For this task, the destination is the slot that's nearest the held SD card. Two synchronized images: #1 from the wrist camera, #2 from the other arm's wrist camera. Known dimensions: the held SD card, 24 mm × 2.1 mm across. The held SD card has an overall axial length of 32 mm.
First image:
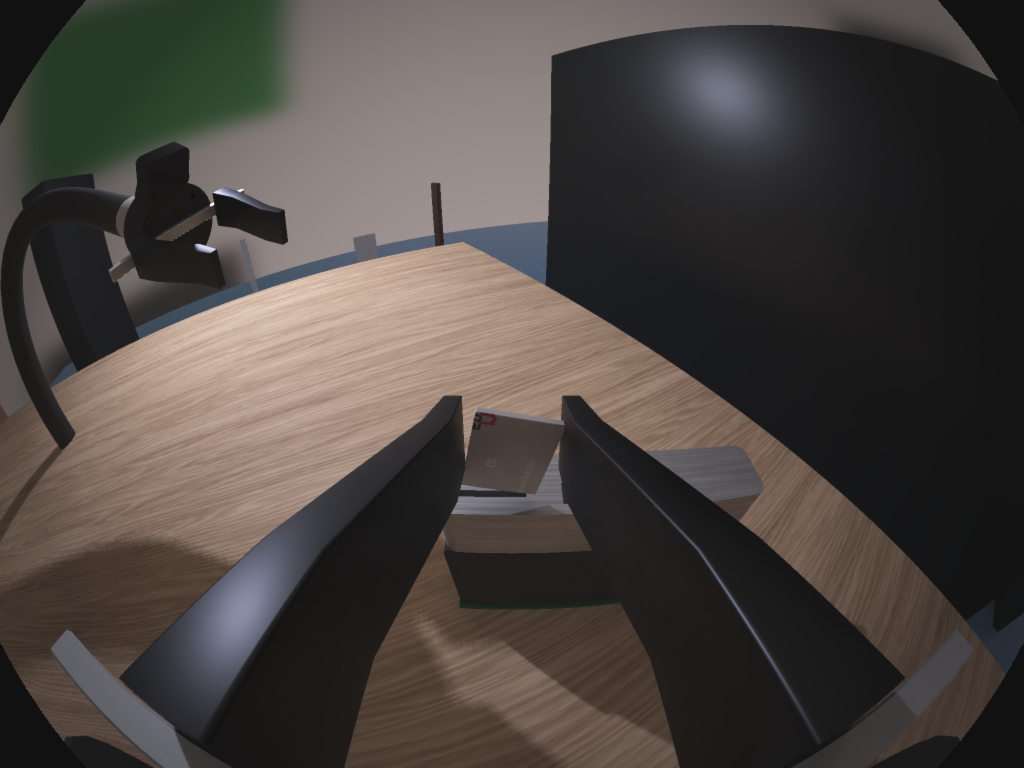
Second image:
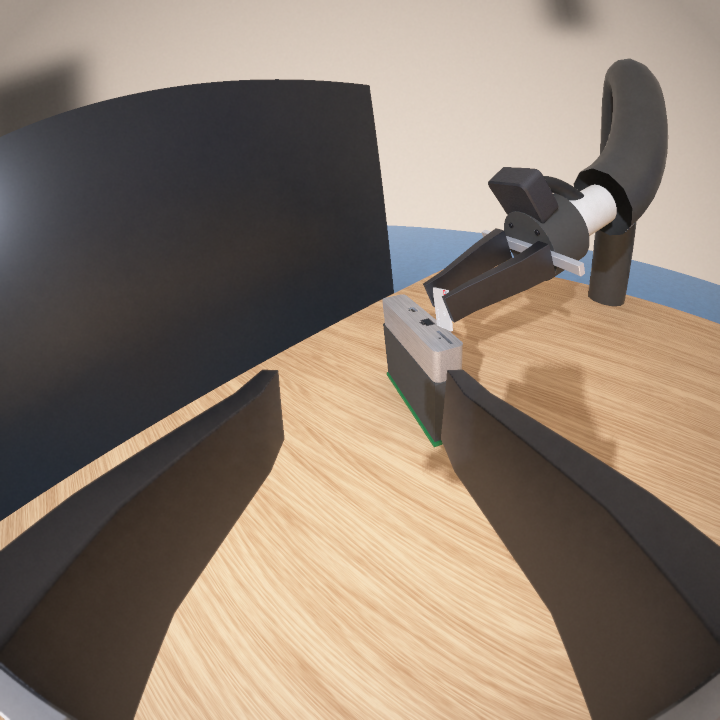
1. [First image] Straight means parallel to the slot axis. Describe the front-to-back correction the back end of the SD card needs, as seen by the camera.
Leaning away from the camera

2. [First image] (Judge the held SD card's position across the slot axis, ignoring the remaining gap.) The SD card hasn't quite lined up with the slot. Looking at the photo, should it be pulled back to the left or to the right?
It should be pulled back to the left.

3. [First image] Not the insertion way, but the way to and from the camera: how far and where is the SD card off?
2 mm too close to the camera

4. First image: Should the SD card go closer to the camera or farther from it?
Farther

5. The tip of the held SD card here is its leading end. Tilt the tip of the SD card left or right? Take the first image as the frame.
Right
